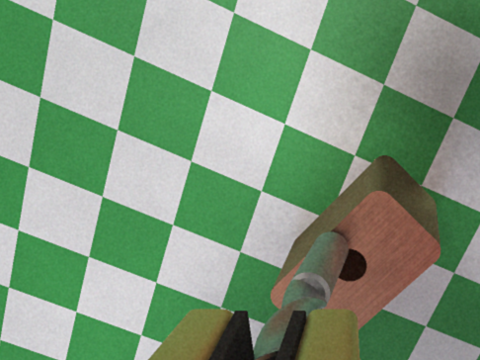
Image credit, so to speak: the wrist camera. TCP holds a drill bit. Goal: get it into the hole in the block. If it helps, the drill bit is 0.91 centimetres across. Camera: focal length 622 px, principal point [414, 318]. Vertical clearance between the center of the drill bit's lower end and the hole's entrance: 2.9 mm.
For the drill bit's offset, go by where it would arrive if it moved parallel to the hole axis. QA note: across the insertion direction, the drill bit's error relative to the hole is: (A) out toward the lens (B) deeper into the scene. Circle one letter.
A
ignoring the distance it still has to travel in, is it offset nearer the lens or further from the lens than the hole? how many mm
nearer the lens, 4.9 mm
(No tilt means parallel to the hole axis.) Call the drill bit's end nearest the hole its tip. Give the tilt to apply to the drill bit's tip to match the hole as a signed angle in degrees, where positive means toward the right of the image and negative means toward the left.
-3°
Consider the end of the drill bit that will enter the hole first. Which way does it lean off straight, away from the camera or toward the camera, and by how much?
Away from the camera, 5°
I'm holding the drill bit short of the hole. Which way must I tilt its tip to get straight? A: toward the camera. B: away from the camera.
A
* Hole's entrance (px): [349, 265]
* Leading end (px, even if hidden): [331, 247]
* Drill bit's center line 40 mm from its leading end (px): [303, 303]
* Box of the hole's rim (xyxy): [331, 248, 366, 281]
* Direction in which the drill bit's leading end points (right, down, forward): [0.02, -0.39, 0.92]
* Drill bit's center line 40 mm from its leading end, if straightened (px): [309, 320]
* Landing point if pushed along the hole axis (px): [332, 243]
